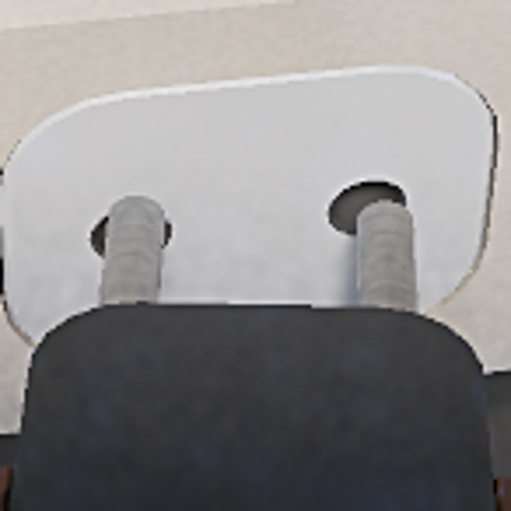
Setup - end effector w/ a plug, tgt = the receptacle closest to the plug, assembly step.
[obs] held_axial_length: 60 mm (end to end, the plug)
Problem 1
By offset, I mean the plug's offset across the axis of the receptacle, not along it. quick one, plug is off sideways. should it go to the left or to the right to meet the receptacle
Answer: to the left

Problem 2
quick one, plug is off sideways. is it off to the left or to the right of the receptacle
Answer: to the right

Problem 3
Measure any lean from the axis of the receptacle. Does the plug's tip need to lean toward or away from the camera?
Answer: It needs to lean toward the camera.

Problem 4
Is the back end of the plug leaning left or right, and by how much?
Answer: Left, 9°

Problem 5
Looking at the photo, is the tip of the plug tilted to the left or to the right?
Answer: To the right.

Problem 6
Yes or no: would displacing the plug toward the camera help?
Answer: No
